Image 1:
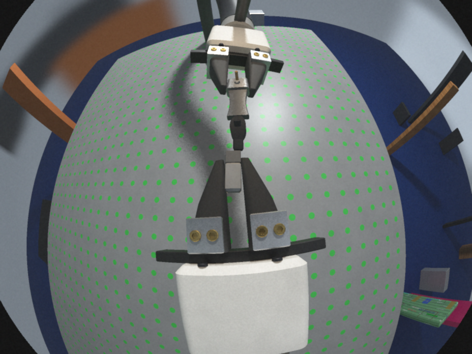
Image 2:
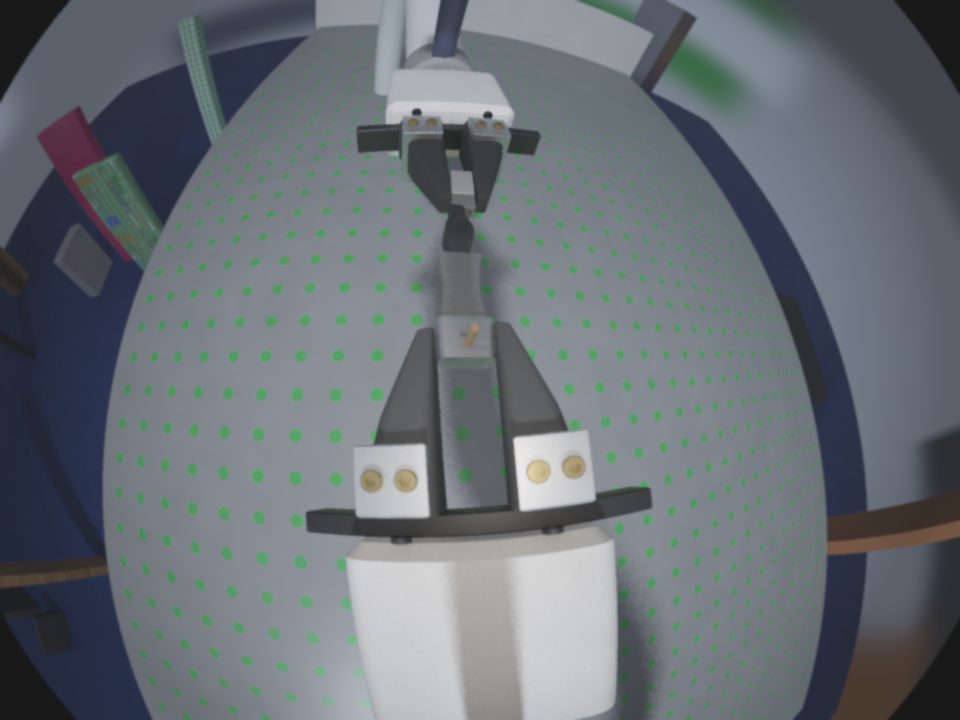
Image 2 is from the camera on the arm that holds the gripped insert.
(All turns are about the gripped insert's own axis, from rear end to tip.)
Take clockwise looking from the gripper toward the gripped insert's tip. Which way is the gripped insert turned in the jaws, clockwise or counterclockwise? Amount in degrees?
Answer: clockwise, 13 degrees

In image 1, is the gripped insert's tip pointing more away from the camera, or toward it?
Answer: toward
